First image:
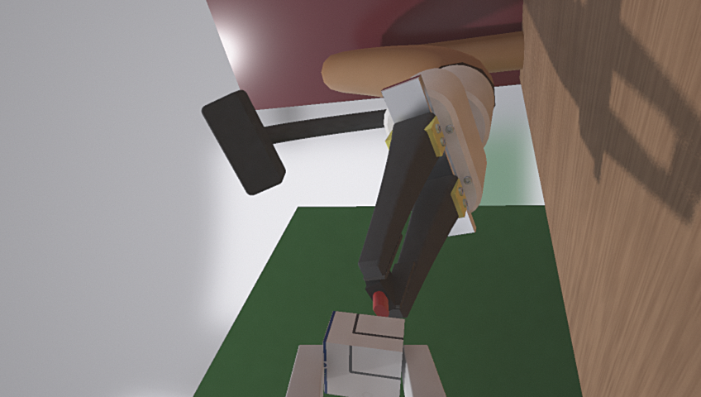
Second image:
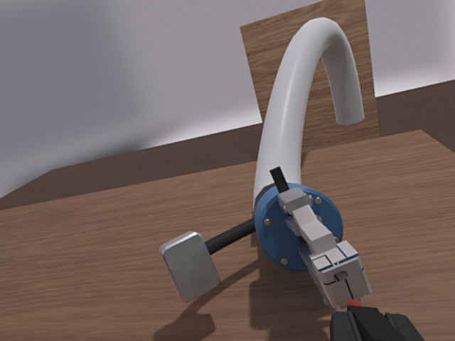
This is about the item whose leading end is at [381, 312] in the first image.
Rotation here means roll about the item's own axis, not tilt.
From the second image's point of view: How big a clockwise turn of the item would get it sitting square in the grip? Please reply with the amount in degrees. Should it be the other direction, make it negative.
-6
